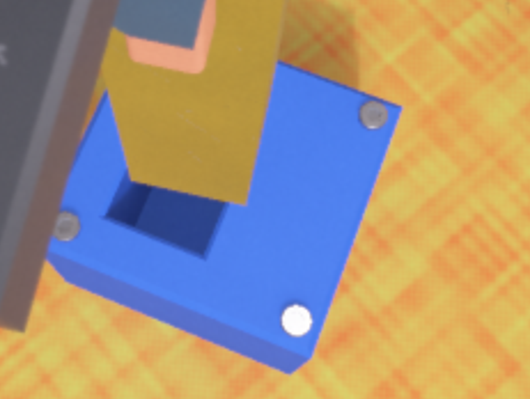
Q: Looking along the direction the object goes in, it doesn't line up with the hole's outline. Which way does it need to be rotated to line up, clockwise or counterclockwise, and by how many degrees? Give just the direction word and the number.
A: clockwise 9

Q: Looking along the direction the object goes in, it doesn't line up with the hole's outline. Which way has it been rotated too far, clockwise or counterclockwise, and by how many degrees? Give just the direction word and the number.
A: counterclockwise 9

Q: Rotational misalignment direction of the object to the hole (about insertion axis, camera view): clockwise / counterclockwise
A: counterclockwise

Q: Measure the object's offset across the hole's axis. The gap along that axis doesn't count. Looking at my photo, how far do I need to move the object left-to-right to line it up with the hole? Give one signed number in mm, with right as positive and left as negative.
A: -6 mm

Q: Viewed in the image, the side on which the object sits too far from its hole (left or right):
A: Right

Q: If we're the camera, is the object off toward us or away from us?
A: away from us
